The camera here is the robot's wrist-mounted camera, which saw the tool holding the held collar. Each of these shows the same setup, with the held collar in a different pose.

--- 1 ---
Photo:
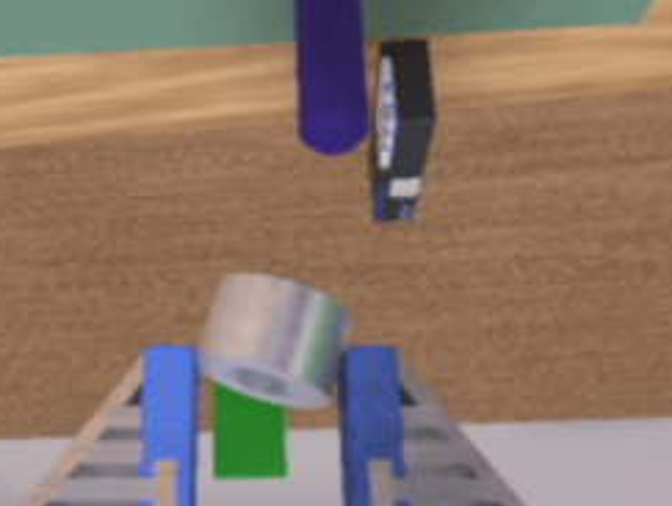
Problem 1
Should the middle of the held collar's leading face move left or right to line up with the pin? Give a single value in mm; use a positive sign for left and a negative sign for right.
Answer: -7.9
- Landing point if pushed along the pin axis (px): (281, 159)
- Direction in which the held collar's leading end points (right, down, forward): [0.31, -0.91, 0.29]

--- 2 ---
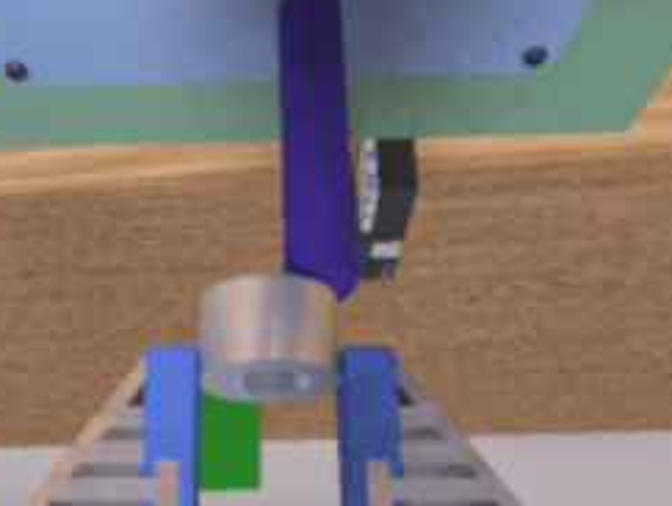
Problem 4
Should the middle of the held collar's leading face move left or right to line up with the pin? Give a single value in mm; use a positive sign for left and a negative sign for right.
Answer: -7.6
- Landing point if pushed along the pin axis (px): (268, 300)
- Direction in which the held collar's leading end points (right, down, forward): [0.00, -0.93, 0.36]

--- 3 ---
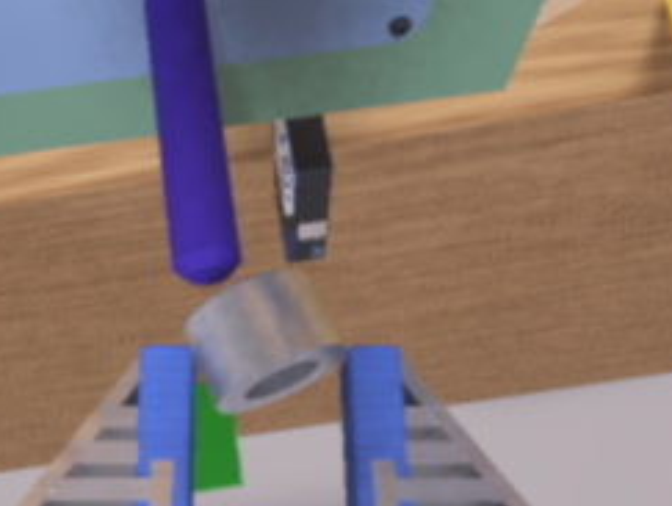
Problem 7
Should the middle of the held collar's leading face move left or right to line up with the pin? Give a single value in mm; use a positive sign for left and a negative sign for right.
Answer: 4.8
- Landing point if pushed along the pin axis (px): (240, 266)
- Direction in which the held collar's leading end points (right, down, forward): [-0.40, -0.86, 0.32]

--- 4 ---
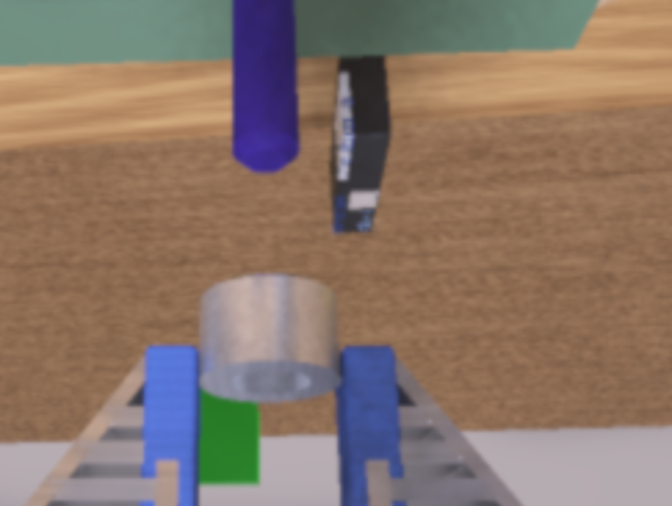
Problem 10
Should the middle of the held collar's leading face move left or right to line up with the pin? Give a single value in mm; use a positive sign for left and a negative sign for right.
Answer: 0.0
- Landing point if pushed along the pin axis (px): (265, 161)
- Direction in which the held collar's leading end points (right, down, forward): [0.00, -0.94, 0.35]

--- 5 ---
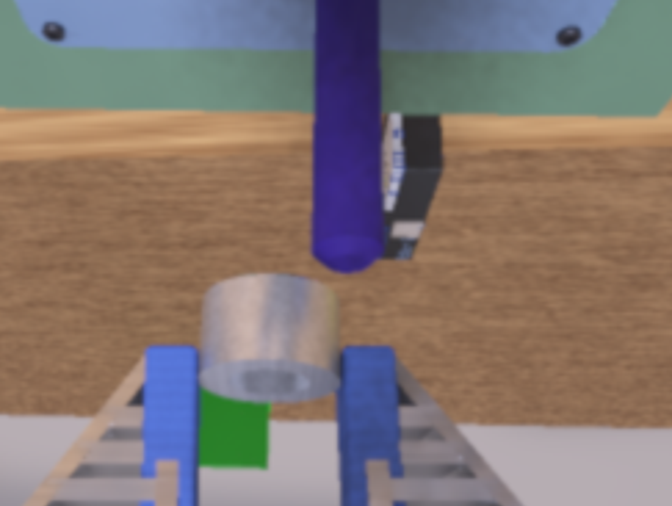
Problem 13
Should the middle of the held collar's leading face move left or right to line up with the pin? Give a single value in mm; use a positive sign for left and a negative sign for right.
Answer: -10.7
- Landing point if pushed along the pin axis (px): (272, 262)
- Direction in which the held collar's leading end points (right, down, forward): [0.04, -0.93, 0.36]

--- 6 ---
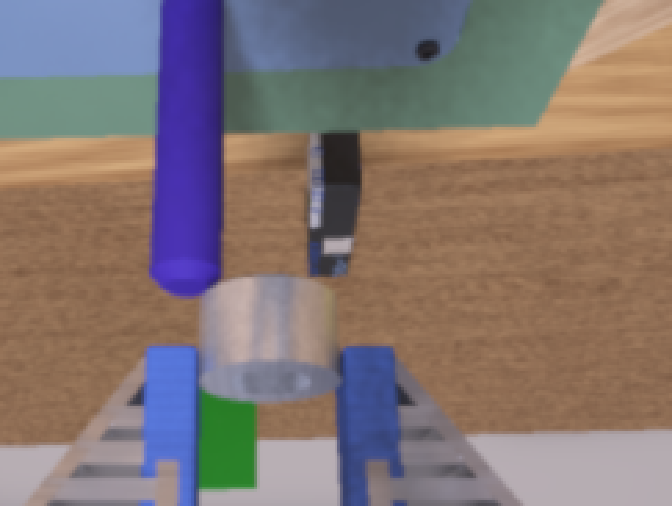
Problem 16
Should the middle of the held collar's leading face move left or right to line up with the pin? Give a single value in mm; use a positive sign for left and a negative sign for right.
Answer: 11.6
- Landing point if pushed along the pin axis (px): (268, 289)
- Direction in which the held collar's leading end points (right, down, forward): [0.00, -0.94, 0.35]

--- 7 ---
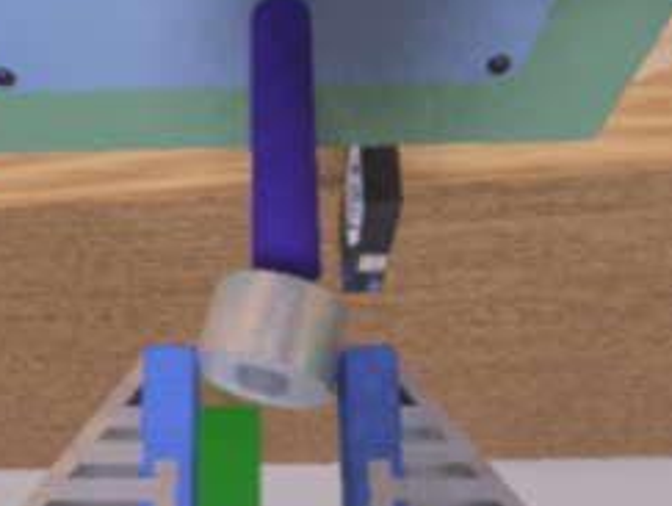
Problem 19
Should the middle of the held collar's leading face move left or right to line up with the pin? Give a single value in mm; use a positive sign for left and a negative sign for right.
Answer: -0.6
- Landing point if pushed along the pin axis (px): (282, 278)
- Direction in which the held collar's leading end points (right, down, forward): [0.27, -0.89, 0.36]
